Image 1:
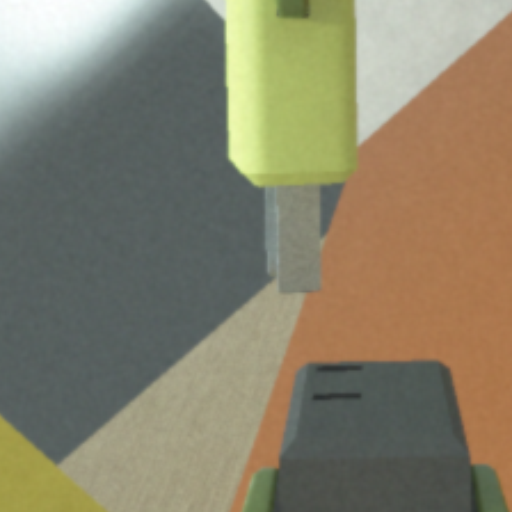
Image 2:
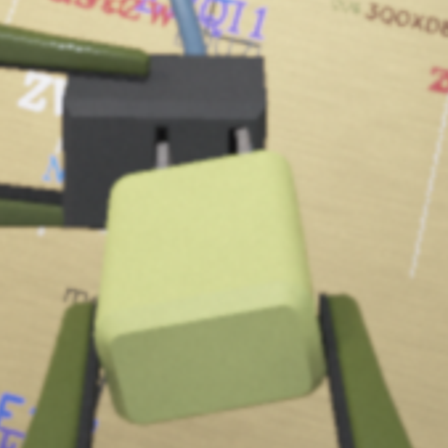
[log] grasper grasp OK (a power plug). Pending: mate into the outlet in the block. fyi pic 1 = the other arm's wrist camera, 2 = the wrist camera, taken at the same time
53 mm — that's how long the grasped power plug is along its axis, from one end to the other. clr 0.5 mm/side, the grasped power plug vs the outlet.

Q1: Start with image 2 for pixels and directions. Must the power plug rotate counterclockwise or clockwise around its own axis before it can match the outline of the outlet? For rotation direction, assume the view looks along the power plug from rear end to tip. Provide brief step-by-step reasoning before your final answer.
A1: Across its tip, its midline runs from (162, 161) to (250, 145)
Matched to the outlet, that would run from (161, 152) to (251, 153)
So it's rolled about 12° counterclockwise
Answer: clockwise
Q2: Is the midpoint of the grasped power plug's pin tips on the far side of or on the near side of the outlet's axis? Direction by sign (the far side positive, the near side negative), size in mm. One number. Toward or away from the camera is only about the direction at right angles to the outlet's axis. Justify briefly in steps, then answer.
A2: Image 2: tip at (206, 153), outlet at (198, 145)
Image 1: tip at (293, 282), outlet at (338, 381)
Let g be the gap along the axis, d the offset away from image 2's camera, and s the offset to the right in image 2
s ≈ 1.3 mm
In image 2 it looks 1.1 mm out along the axis: 0.46 g + 0.89 d - 0.01 s = 1.1
In image 1 it looks 15.1 mm out along the axis: 0.94 g - 0.01 d + 0.33 s = 15.1
Solving: g = 15.5 mm, d = -6.8 mm
Answer: -6.8
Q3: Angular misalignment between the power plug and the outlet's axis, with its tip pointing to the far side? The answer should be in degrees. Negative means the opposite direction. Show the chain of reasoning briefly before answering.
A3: Tip at (206, 153)
50 mm back along its center line: (211, 348)
If it were straight, that would be at (202, 348)
The difference has a component of 0.2 px to the far side
At about 7.01 px/mm, that's 0.2 / 7.01 = 0.0 mm
Its rear end leans asin(0.0 / 50) = 0° that way
Answer: 0
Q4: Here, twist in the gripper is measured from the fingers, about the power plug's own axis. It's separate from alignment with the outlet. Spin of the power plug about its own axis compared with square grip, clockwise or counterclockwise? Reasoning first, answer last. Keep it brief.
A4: Across its tip, its midline runs from (162, 161) to (250, 145)
Square in the fingers, that would run from (161, 154) to (251, 151)
So it's rolled about 10° counterclockwise
Answer: counterclockwise
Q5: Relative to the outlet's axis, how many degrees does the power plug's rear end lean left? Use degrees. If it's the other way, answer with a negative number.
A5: -1
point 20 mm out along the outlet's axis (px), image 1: (336, 255)
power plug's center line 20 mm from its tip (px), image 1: (290, 153)
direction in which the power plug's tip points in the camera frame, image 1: [0.01, 0.99, 0.11]
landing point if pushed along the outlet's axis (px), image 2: (207, 110)
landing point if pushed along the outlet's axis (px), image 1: (295, 379)
